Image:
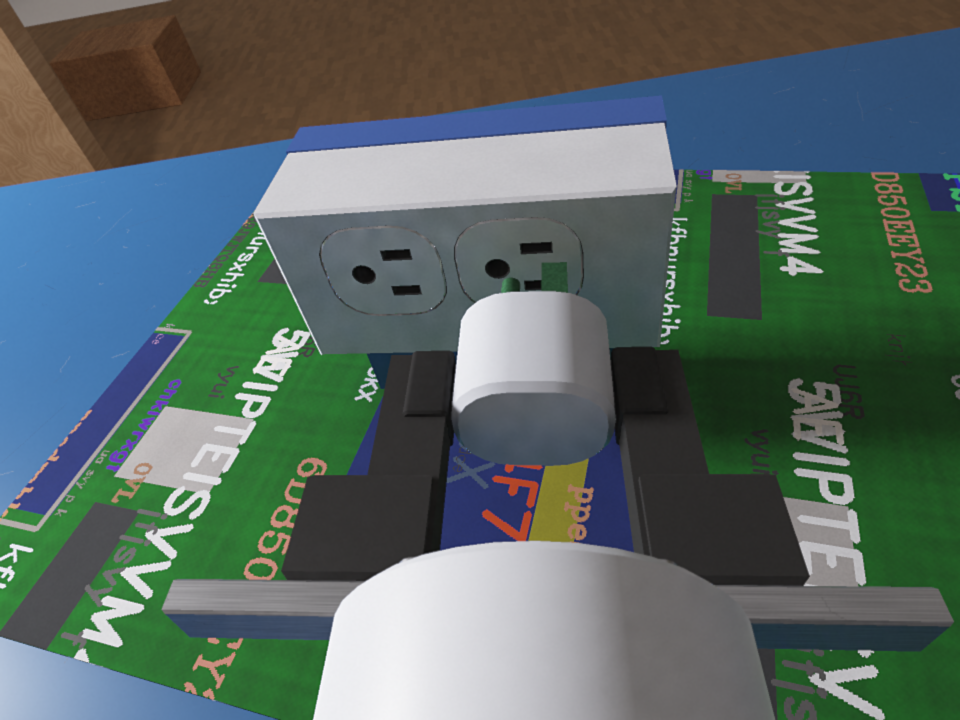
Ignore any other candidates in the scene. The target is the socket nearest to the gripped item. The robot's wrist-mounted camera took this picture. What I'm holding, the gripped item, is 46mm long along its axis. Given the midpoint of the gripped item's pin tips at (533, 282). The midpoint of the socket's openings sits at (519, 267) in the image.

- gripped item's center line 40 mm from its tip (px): (532, 408)
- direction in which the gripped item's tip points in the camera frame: [0.06, -0.77, 0.64]
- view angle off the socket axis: 39.6 deg
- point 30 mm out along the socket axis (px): (511, 348)
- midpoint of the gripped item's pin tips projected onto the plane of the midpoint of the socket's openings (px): (535, 264)
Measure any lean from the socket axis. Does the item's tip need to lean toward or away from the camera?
It needs to lean away from the camera.
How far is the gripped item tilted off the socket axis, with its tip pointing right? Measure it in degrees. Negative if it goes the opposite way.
-2.3
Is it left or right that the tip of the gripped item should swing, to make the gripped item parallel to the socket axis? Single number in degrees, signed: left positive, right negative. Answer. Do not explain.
-2.3
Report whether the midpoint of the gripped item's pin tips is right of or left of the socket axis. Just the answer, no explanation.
right
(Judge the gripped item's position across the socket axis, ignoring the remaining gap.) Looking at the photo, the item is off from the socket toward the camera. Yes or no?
Yes
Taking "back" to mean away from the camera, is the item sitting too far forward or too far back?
too far forward
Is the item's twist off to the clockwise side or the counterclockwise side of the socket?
clockwise
